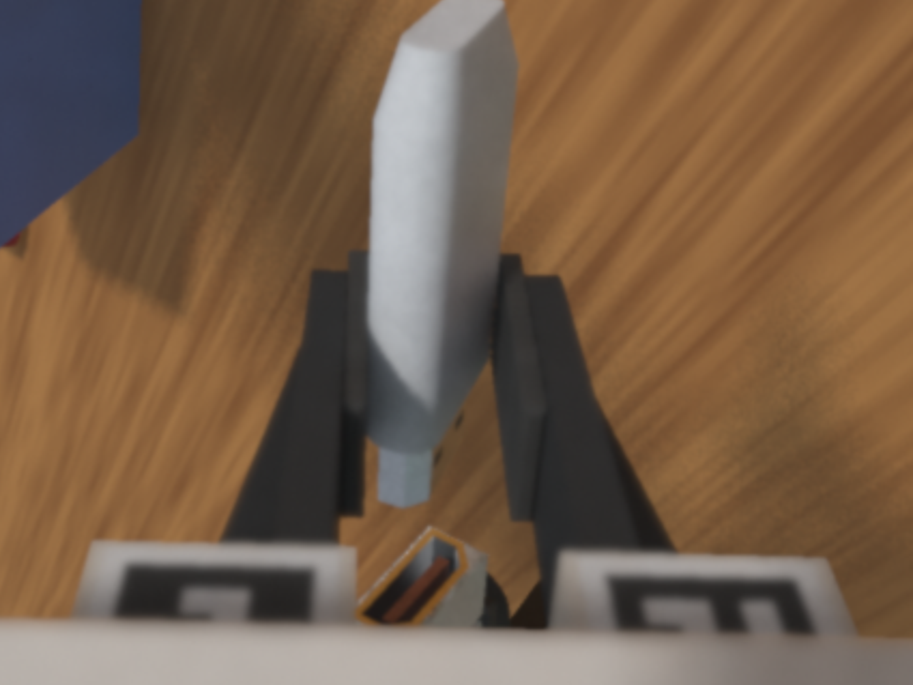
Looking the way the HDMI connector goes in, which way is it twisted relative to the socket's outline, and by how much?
Counterclockwise, 12°
